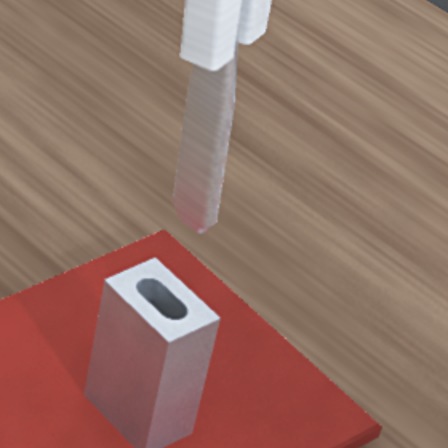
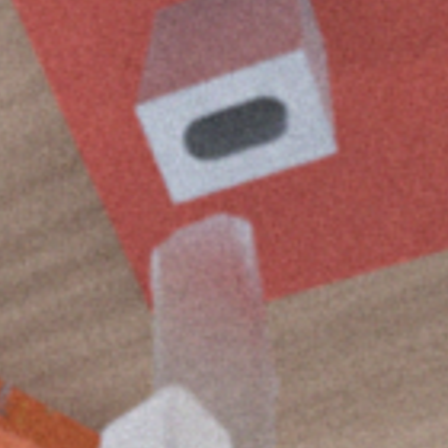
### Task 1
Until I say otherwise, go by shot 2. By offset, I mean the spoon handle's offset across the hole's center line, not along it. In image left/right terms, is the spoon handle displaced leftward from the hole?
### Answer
Yes
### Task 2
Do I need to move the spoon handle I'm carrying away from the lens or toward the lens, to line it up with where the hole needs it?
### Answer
I need to move it toward the lens.
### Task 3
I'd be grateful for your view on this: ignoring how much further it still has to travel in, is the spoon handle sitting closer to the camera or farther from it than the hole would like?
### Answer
farther
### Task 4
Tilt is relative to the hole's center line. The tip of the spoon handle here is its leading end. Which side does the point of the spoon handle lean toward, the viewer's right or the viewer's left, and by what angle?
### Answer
The viewer's left, 5°
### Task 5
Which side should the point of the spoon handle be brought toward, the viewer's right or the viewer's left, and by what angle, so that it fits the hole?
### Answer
The viewer's right, 5°
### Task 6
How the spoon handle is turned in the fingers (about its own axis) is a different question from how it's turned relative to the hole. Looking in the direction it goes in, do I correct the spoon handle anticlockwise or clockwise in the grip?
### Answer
anticlockwise
